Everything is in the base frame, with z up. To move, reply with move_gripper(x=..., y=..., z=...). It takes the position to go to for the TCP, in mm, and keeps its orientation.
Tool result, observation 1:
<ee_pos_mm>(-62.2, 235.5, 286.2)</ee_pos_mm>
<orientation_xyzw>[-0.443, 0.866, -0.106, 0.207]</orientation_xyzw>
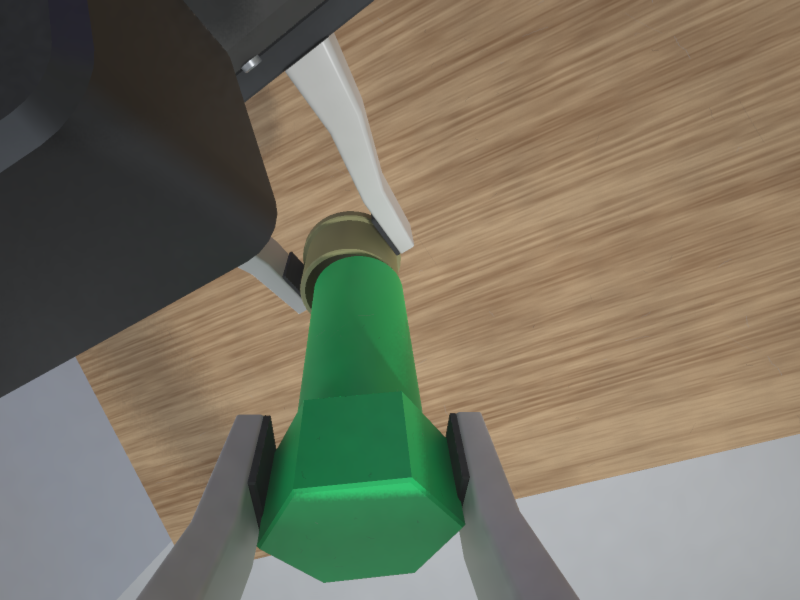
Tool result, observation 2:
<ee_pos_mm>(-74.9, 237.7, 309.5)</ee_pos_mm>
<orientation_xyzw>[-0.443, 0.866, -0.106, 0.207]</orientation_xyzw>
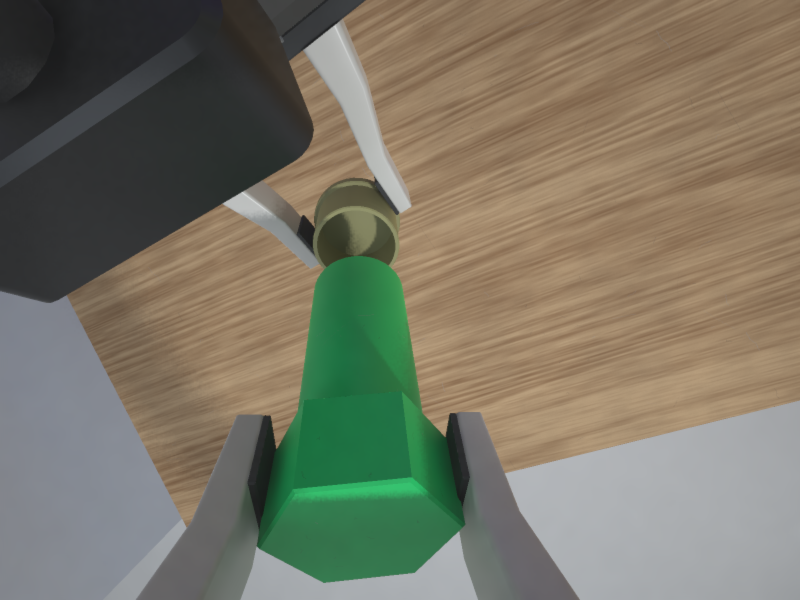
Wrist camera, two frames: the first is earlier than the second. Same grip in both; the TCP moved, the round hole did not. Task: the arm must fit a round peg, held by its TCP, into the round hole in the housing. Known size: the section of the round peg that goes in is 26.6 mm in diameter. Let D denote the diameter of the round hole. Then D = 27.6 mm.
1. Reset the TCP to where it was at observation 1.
move_gripper(x=-62.2, y=235.5, z=286.2)
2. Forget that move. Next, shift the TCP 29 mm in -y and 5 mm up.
move_gripper(x=-74.9, y=208.7, z=314.5)
